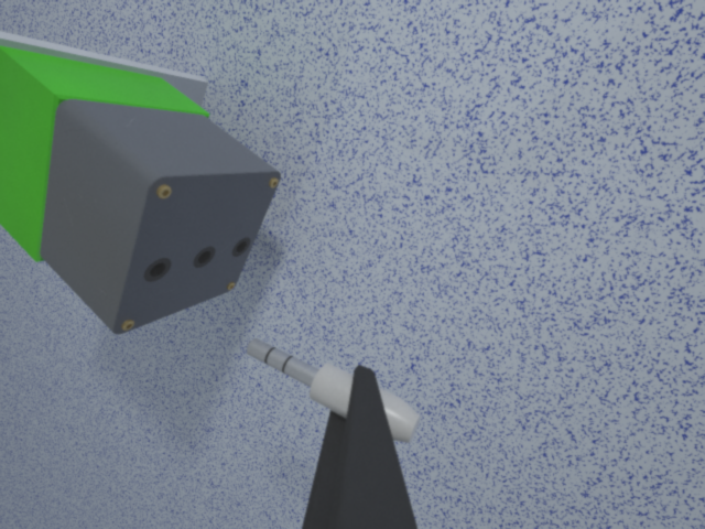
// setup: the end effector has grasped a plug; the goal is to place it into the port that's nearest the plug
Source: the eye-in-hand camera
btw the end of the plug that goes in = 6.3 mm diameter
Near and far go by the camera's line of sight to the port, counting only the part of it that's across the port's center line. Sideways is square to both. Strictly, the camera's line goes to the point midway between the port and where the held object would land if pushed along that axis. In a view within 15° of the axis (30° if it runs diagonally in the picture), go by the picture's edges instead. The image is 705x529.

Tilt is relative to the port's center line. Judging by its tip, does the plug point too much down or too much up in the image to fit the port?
down
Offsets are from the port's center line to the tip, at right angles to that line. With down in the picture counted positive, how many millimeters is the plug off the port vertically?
-2.8 mm
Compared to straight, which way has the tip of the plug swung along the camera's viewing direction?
Away from the camera
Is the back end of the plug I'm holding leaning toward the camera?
Yes.
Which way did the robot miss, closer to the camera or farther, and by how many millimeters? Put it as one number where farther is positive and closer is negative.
+2.3 mm
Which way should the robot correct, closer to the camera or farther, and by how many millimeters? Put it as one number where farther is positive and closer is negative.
-2.3 mm
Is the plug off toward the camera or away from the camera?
away from the camera
